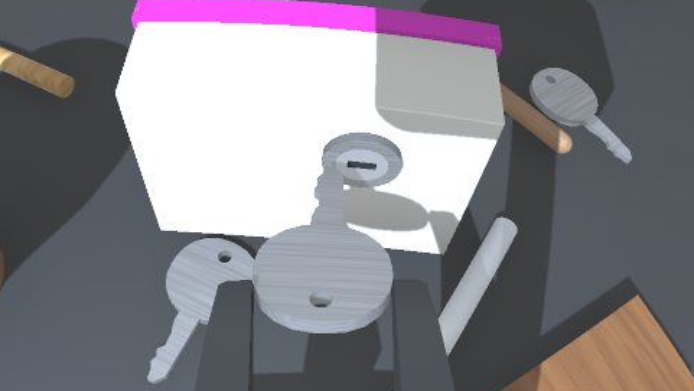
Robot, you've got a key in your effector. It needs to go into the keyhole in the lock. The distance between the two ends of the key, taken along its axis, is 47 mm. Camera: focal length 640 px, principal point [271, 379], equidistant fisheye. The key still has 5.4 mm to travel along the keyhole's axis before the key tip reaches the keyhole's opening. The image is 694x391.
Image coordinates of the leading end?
[329, 170]

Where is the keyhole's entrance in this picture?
[361, 165]

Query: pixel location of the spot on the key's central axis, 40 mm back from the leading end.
[321, 299]

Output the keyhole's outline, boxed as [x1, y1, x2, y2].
[346, 160, 376, 170]

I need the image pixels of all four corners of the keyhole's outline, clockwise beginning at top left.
[347, 160], [376, 163], [375, 170], [346, 167]

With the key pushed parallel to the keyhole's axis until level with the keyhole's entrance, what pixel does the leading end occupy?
[330, 151]

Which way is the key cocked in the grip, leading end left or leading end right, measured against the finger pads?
Right

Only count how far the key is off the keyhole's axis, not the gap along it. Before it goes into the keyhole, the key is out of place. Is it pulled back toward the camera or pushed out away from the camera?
Pulled back

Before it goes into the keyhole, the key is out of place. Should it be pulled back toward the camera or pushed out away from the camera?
Pushed out

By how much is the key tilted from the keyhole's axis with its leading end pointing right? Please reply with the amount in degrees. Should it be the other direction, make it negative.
-1

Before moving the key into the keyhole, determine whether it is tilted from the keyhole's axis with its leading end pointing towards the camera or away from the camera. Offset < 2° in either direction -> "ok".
Away

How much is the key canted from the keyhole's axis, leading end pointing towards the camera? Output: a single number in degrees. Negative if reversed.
-20

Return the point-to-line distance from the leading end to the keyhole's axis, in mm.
8.6 mm
